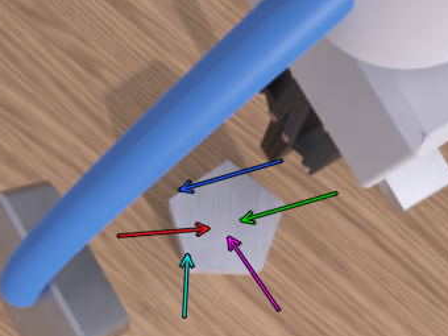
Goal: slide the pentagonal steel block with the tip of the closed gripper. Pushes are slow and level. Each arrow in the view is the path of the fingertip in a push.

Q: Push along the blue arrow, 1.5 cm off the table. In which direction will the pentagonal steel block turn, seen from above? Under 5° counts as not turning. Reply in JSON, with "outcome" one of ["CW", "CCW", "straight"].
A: {"outcome": "CCW"}
